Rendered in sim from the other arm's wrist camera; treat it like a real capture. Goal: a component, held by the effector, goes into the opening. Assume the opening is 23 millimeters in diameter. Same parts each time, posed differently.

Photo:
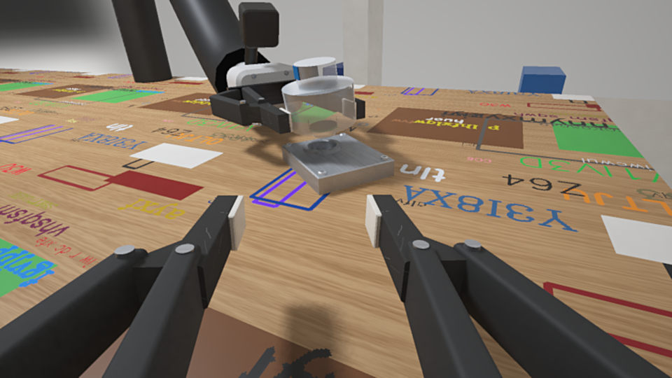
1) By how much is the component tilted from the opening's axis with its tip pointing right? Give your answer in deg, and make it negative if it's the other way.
+4.4
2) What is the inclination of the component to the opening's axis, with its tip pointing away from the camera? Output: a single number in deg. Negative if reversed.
+4.1
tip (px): (324,134)
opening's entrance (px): (321,144)
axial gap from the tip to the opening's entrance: 10.6 mm

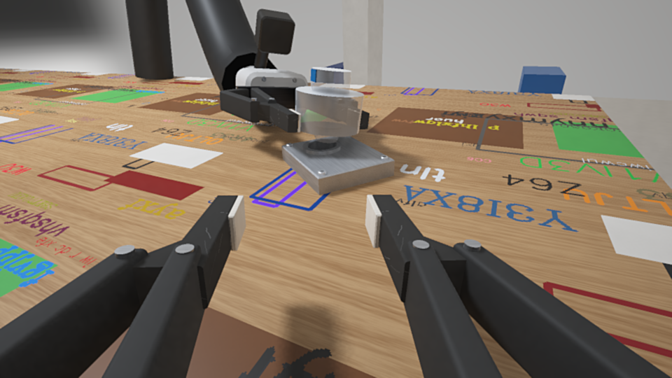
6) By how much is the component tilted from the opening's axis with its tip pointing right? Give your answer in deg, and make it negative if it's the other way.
-7.2
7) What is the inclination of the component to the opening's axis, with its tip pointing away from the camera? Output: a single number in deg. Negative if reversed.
-3.2
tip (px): (326,140)
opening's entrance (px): (321,144)
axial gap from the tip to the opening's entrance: 3.2 mm

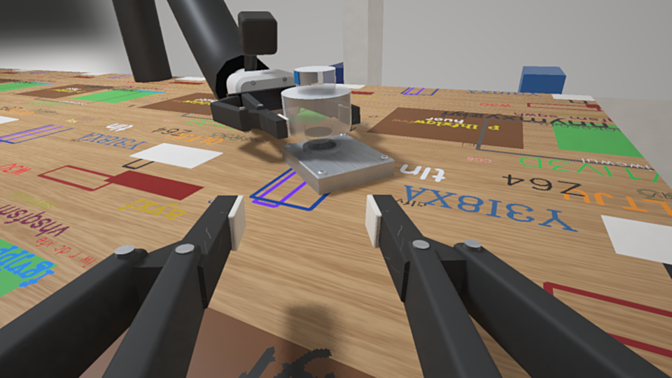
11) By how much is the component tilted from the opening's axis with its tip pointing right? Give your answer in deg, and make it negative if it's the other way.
-0.3
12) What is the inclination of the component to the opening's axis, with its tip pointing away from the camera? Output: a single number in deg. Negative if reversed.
+0.5
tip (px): (318,140)
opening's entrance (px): (321,144)
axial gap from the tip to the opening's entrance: 4.4 mm

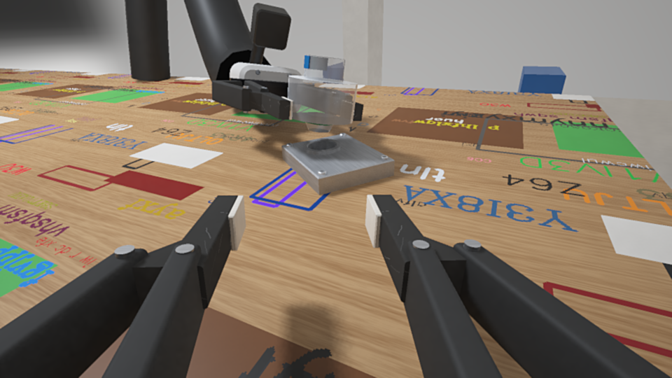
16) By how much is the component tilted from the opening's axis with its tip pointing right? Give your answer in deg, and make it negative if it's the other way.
-8.9
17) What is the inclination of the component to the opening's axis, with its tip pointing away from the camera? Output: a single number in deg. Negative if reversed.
-5.6
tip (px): (318,130)
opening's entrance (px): (321,144)
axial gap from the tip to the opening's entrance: 12.4 mm

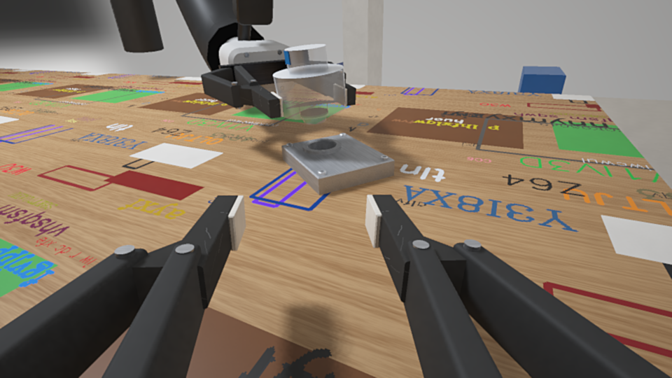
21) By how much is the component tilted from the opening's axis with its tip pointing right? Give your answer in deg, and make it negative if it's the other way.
+3.8
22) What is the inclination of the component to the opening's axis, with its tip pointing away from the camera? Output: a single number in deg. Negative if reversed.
+1.9
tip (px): (315,121)
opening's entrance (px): (321,144)
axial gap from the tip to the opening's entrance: 19.4 mm

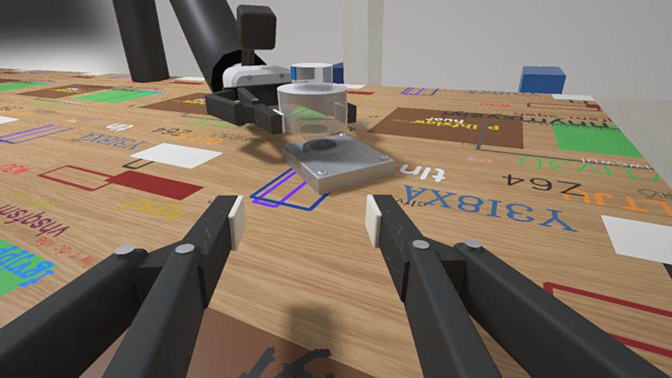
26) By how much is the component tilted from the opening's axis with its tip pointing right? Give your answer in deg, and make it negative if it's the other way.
-2.2
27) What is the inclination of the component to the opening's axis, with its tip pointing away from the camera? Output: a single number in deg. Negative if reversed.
-0.6
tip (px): (314,137)
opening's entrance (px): (321,144)
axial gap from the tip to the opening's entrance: 7.3 mm

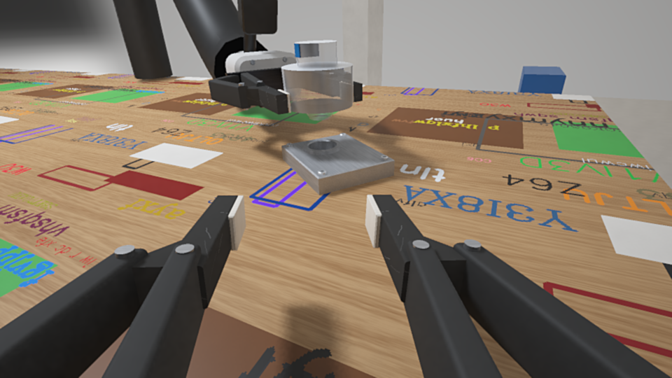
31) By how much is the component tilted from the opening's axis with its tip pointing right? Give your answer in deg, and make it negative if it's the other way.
0.0
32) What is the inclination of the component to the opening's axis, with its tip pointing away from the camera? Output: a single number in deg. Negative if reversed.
0.0
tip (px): (320,117)
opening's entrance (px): (321,144)
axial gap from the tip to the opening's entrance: 22.5 mm

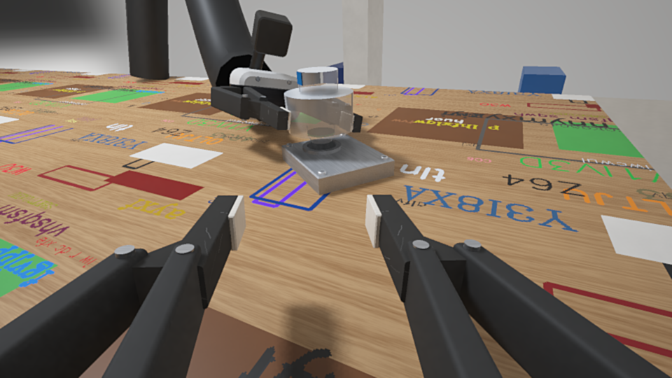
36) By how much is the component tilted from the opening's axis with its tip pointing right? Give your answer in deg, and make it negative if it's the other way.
0.0
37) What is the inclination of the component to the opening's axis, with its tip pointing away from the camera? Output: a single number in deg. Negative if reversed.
0.0
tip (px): (321,140)
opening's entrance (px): (321,144)
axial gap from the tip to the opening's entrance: 3.6 mm
